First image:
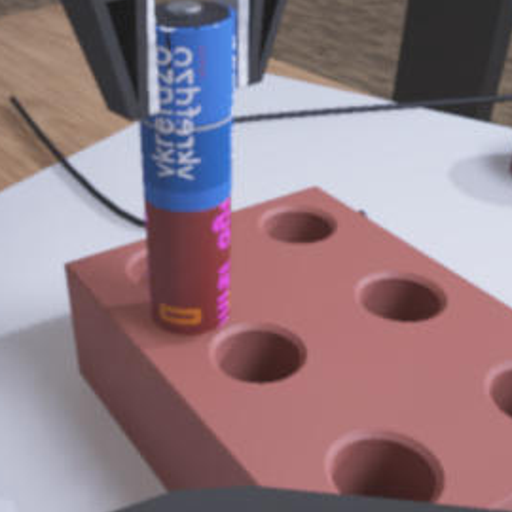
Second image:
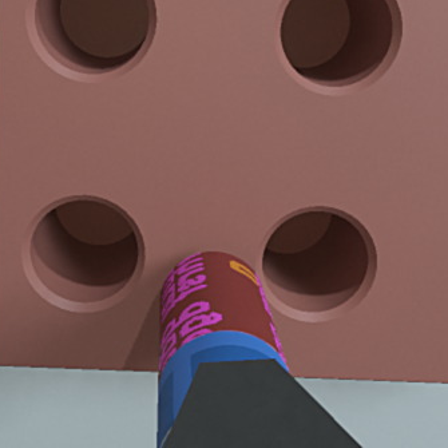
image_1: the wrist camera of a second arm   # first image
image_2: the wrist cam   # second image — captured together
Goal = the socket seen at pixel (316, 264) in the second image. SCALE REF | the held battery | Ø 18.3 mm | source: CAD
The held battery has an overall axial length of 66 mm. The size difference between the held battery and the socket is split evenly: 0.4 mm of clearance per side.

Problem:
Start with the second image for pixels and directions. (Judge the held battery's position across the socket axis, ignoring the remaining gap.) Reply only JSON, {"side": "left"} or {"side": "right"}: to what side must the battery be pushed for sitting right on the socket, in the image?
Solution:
{"side": "right"}
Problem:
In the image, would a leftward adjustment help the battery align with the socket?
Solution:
No
